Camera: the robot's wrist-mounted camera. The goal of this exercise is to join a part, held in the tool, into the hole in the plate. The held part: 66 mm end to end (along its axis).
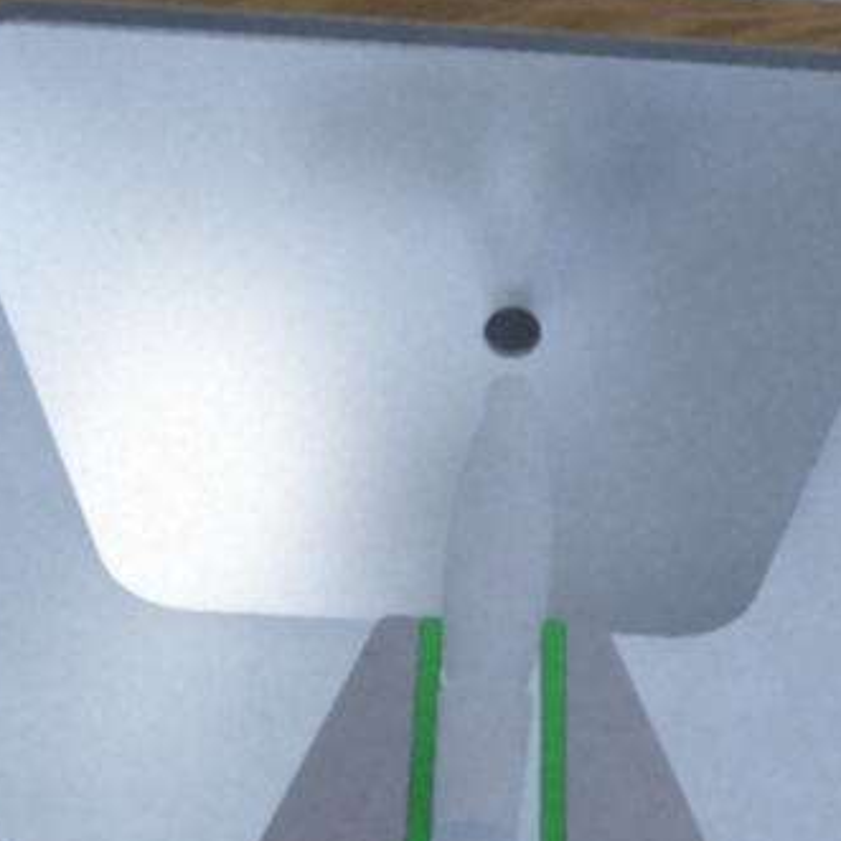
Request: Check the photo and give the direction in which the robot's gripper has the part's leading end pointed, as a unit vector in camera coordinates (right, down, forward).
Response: [0.08, -0.79, 0.61]
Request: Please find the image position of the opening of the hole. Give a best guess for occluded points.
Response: [512, 333]
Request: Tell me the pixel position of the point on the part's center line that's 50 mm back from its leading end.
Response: [485, 700]
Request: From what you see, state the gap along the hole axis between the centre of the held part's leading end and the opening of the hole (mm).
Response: 10.7 mm
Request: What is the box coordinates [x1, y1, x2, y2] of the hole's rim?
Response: [482, 306, 541, 358]
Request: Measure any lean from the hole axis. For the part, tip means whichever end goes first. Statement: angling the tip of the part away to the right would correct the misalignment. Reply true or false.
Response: false
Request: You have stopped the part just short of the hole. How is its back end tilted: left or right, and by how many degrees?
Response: Left, 2°
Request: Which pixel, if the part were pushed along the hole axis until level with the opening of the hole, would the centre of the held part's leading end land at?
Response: [512, 348]
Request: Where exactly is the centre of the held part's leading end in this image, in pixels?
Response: [511, 395]
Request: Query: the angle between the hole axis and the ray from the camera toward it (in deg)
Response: 33°
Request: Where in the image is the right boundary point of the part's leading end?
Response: [537, 396]
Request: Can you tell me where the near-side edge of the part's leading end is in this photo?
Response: [511, 373]
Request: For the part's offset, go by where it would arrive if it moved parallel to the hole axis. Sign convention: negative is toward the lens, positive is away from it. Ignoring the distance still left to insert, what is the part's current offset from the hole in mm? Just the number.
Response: 2.5
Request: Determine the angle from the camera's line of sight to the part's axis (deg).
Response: 37°
